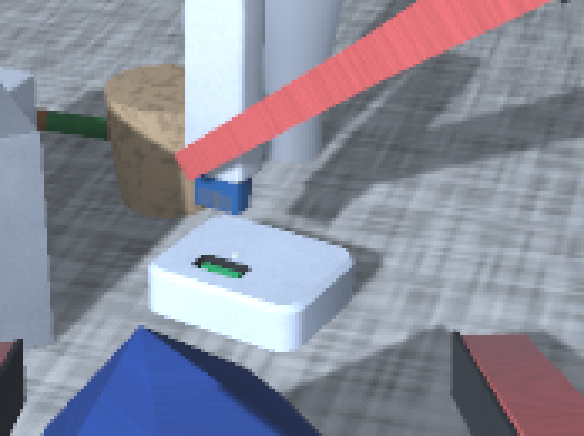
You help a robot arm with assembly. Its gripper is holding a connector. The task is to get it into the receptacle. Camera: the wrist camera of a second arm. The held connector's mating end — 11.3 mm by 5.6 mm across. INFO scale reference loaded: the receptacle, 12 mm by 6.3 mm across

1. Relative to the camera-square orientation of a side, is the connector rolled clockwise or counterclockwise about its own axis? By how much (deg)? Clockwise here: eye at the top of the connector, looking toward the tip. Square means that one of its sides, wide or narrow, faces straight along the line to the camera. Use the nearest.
Hard to tell from this view: somewhere between 56° clockwise and 27° clockwise. I'd look again from closer, or from another side.
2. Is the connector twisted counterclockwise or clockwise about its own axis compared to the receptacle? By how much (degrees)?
Can't tell exactly from this view: somewhere between 9° clockwise and 20° counterclockwise. A closer look or another angle would help.
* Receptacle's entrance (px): [221, 266]
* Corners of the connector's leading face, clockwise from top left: [191, 203], [207, 193], [252, 207], [237, 216]
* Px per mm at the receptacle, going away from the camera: 2.3
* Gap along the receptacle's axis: 14.2 mm
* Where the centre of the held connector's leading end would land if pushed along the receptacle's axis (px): [221, 265]
